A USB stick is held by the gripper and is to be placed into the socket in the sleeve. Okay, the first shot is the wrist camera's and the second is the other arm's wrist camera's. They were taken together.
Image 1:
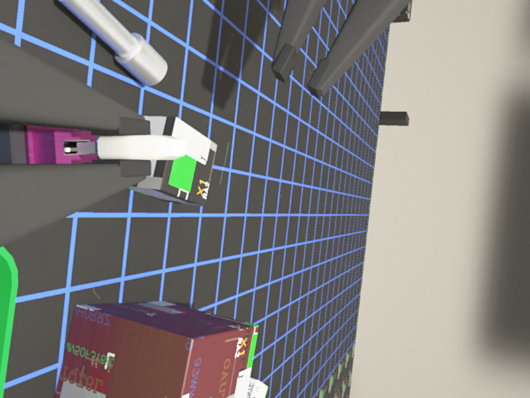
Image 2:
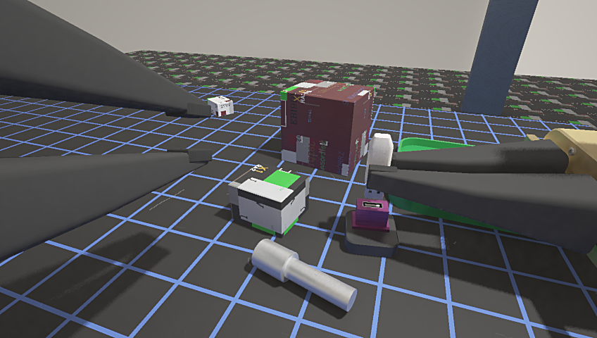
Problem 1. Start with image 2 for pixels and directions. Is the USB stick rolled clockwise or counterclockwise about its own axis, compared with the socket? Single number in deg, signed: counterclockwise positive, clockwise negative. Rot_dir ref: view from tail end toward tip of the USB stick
-4
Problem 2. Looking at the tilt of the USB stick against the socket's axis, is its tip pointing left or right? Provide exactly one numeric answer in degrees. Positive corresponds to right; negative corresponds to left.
0
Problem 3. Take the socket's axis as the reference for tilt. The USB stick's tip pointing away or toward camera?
away
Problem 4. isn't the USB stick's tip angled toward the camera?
no
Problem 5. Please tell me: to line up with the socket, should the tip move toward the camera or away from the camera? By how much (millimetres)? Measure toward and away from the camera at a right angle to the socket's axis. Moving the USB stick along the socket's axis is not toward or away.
toward, 0.1 mm
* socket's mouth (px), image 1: (77, 147)
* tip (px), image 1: (88, 148)
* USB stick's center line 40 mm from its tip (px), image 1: (167, 147)
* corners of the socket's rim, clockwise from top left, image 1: (63, 141), (89, 140), (89, 152), (64, 154)
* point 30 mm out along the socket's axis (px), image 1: (132, 151)
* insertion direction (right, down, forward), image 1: [-0.91, -0.10, 0.41]
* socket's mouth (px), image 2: (372, 204)
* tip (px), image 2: (373, 197)
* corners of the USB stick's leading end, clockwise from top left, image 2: (364, 194), (382, 196), (382, 200), (364, 197)
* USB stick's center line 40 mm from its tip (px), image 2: (381, 143)
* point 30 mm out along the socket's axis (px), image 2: (378, 165)
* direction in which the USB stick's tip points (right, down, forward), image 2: [0.01, 0.85, 0.52]
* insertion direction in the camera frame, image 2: [-0.01, 0.88, 0.48]
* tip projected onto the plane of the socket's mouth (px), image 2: (372, 204)
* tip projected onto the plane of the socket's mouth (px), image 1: (77, 147)
